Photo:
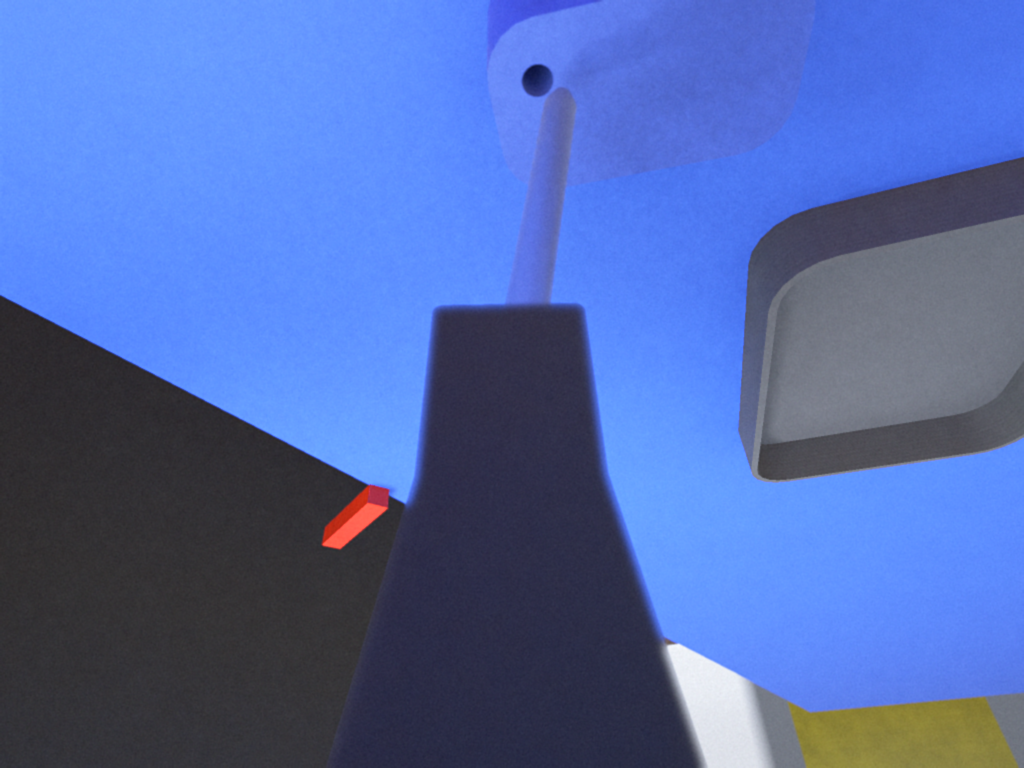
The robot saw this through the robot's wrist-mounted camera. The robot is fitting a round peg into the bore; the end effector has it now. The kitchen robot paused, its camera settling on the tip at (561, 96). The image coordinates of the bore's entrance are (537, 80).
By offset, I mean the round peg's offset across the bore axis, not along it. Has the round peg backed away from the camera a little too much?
No
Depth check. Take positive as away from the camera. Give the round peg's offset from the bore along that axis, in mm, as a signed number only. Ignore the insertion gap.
-0.7
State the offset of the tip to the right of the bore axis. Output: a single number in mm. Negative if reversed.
3.9
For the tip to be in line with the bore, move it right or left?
left
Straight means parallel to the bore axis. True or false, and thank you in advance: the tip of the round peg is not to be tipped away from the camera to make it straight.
False
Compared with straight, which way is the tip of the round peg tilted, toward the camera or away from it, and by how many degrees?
Toward the camera, 2°
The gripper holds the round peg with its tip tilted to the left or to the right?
The tip is tilted to the right.
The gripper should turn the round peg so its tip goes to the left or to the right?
So the tip goes to the left.
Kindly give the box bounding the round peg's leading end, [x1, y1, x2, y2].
[551, 87, 571, 106]
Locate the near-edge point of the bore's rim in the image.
(534, 64)
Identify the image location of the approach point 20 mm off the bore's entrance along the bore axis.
(544, 137)
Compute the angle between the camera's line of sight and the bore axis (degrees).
24°
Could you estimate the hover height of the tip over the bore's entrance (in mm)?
9.4 mm
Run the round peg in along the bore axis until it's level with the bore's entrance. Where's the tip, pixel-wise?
(557, 72)
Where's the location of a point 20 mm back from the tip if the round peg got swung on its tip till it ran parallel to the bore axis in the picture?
(572, 160)
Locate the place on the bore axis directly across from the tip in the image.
(540, 105)
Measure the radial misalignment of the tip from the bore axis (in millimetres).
3.9 mm
